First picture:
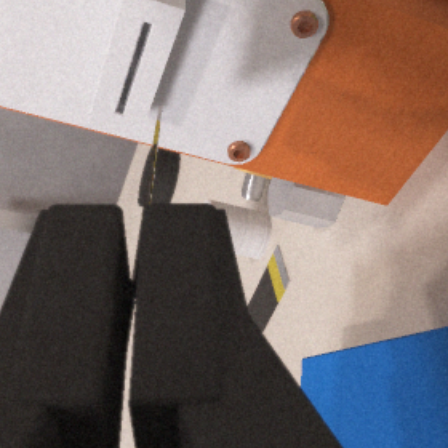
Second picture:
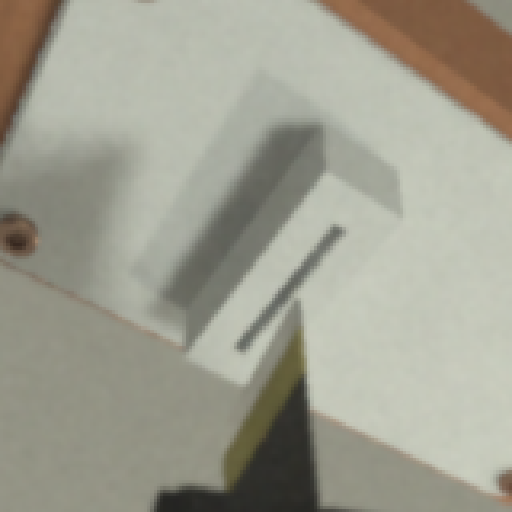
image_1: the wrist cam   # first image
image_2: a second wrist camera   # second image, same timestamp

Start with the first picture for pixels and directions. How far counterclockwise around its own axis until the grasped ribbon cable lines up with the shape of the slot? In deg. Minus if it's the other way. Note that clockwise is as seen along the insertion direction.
-11
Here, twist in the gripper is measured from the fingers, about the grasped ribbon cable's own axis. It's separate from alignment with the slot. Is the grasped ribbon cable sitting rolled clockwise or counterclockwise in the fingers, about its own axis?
Clockwise
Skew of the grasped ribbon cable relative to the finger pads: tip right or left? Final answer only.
Right
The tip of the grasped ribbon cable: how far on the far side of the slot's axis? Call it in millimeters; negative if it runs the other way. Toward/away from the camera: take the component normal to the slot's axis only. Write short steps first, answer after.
The first picture: tip at [155, 153], slot at [133, 71]
The second picture: tip at [257, 370], slot at [284, 294]
Let g be the gap along the axis, d the offset away from the first picture's camera, and s the offset to the right in the first picture
s ≈ 5.3 mm
In the first picture it looks 13.5 mm out along the axis: 0.55 g + 0.83 d - 0.03 s = 13.5
In the second picture it looks 7.5 mm out along the axis: 0.64 g - 0.7 d - 0.32 s = 7.5
Solving: g = 18.8 mm, d = 4.0 mm
Answer: +4.0
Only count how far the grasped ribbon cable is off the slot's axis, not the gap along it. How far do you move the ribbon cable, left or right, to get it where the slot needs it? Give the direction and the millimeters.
5.3 mm left
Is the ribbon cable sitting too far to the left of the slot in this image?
No
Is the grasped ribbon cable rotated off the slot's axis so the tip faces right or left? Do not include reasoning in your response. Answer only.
Right
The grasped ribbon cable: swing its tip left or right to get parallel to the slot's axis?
Left
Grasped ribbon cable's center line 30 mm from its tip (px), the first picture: [134, 289]
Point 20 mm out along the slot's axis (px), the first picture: [125, 137]
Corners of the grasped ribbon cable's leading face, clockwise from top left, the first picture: [158, 106], [162, 107], [152, 194], [148, 193]
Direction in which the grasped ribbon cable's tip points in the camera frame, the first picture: [0.04, -0.68, 0.73]
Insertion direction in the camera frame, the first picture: [-0.03, -0.70, 0.72]
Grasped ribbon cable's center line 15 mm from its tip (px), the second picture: [265, 481]
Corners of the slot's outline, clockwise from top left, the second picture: [333, 225], [344, 231], [242, 353], [232, 348]
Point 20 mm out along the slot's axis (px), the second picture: [287, 415]
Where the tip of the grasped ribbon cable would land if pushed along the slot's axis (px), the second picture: [257, 255]
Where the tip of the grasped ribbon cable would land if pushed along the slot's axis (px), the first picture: [158, 91]
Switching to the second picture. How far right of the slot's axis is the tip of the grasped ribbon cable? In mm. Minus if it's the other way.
-3.2
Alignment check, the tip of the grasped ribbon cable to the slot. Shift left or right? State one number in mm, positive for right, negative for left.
+3.2
